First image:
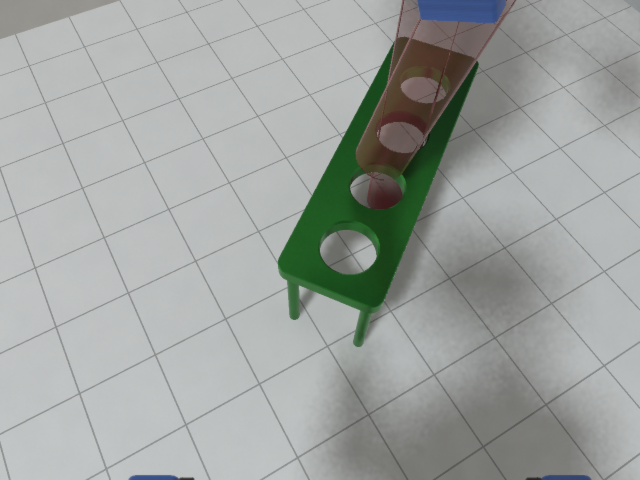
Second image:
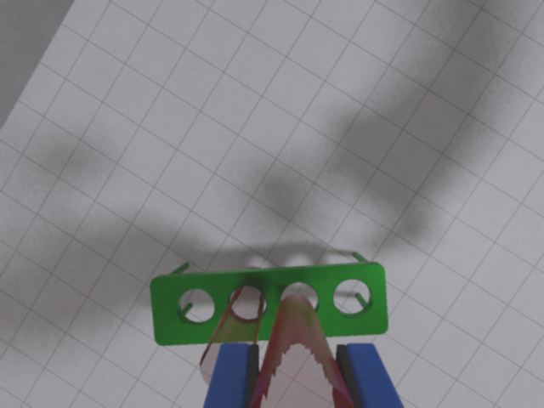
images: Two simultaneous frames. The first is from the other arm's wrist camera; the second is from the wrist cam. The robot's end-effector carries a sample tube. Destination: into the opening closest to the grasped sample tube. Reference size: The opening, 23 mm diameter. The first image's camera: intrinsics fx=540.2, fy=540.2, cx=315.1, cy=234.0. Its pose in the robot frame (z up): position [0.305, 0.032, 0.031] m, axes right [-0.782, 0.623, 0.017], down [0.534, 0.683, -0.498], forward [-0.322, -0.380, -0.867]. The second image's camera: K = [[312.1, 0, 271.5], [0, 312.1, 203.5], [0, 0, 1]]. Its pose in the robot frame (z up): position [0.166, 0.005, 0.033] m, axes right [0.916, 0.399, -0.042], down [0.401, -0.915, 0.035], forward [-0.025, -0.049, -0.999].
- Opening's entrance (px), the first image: [377, 185]
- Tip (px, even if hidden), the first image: [380, 159]
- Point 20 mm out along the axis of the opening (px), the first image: [383, 155]
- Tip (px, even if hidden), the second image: [295, 313]
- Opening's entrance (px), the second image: [299, 301]
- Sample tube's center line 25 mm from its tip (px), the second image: [296, 322]
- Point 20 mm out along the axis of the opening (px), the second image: [301, 314]
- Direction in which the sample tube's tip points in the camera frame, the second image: [0.06, 0.17, 0.98]
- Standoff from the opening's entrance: 13.4 mm
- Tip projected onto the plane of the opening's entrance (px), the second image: [295, 304]
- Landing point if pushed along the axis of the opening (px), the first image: [376, 179]
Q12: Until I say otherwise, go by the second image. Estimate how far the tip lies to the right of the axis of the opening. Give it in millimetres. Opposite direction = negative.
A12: -3.0
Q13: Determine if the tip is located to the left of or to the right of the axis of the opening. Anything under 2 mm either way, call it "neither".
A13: Left
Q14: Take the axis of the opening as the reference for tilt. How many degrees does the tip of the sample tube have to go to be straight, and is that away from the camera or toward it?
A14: 12°, toward the camera
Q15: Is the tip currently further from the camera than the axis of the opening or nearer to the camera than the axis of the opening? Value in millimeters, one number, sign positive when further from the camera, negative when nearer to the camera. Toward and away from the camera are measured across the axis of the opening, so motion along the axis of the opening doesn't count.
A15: 1.5
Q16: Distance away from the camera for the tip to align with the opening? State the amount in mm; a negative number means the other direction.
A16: -1.5
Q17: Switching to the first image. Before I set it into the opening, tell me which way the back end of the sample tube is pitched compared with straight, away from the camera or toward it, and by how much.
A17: Toward the camera by 2°
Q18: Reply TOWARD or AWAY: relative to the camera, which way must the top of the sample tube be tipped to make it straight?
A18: AWAY
